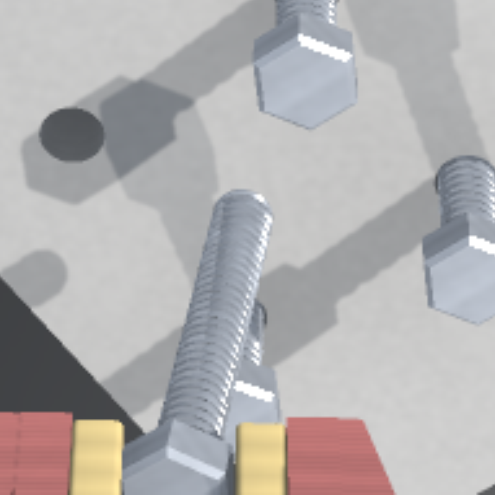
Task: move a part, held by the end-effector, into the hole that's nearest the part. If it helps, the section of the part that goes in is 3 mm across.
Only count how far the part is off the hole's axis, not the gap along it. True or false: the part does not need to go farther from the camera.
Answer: False
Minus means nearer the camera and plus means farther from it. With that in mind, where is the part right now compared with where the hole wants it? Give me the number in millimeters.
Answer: -1.2 mm
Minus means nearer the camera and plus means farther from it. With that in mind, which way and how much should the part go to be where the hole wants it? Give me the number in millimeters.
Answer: +1.2 mm
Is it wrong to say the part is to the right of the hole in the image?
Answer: No
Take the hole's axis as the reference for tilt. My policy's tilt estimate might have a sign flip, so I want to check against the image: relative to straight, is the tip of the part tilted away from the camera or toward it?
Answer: The tip is tilted away from the camera.
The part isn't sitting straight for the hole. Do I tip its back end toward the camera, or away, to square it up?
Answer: Away
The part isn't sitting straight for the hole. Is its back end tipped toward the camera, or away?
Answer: Toward
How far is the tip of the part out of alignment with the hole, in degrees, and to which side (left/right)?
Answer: 6 degrees, right
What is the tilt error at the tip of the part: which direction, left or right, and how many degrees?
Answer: Right, 6°
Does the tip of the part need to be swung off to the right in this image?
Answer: No.
